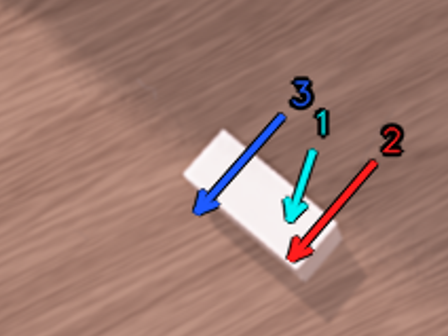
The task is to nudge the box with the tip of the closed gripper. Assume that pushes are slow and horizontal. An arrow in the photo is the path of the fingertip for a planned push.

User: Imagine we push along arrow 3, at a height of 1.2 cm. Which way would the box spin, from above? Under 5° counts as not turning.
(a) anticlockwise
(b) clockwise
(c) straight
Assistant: a
